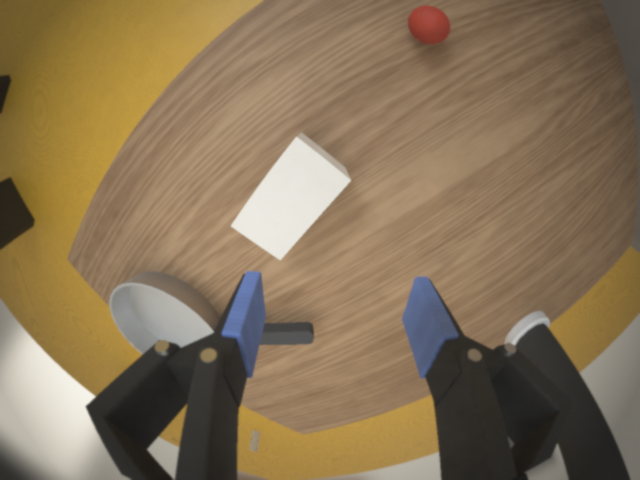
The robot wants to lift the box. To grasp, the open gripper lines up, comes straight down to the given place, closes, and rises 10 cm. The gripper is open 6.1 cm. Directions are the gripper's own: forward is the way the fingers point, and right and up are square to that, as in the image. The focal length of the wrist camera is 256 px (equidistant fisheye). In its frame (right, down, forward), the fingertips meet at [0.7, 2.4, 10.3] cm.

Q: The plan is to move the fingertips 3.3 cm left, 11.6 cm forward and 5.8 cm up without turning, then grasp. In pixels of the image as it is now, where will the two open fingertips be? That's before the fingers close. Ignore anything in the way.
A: [250, 130] and [330, 131]

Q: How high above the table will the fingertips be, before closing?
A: 1.8 cm

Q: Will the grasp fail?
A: Yes

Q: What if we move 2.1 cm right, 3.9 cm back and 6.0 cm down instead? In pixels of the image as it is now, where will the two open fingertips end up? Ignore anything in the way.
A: [310, 438] and [429, 429]

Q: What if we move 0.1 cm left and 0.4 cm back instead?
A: [260, 301] and [407, 304]

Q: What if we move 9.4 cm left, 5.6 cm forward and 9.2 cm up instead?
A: [133, 93] and [220, 76]
